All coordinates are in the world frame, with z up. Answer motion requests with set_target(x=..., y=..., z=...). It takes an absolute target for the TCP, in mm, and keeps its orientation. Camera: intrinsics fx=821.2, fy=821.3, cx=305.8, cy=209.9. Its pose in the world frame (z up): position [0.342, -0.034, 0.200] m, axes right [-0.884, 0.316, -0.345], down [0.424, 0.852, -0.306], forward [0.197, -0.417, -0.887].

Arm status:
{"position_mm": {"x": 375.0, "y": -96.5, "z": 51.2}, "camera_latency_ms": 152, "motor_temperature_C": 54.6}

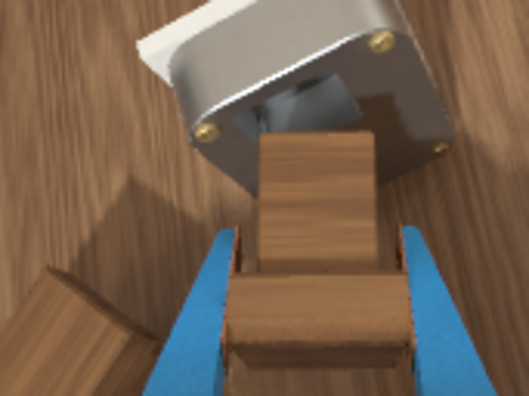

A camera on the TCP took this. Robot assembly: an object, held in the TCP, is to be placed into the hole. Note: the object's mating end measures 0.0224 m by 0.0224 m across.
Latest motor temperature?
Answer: 54.6 C
